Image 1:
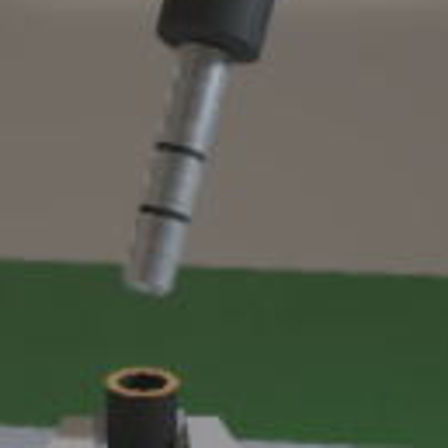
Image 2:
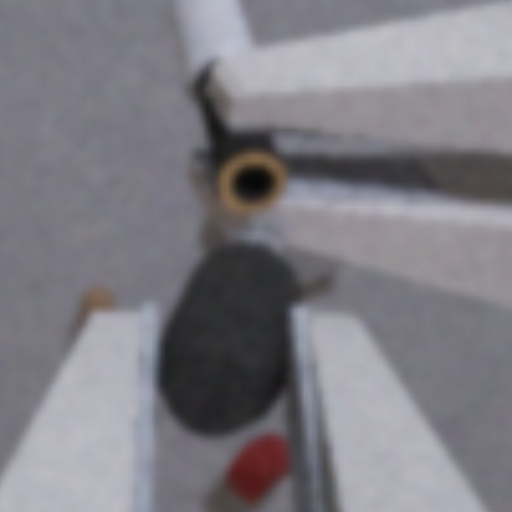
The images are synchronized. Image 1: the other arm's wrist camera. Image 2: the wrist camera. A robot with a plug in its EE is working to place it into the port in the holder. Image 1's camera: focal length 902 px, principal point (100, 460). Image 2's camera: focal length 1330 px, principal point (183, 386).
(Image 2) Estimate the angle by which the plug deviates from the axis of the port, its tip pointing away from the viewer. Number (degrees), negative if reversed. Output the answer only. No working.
+21

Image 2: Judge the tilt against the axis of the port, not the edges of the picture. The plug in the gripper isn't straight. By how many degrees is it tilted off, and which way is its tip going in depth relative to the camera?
21°, tip away from the camera

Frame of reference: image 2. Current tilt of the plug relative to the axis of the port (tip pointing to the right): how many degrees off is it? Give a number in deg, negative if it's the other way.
+9

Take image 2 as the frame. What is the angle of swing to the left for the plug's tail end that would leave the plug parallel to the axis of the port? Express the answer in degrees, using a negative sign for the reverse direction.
-9
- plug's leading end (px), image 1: (144, 291)
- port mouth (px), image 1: (142, 382)
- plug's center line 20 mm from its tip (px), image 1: (185, 129)
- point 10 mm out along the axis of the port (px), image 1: (144, 308)
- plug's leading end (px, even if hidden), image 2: (266, 231)
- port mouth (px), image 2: (252, 183)
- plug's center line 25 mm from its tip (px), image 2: (248, 285)
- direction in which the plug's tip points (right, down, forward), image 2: [0.14, -0.36, 0.92]
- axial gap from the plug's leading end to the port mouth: 12.3 mm
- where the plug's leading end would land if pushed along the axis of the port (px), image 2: (252, 184)
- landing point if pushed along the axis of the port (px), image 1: (141, 382)
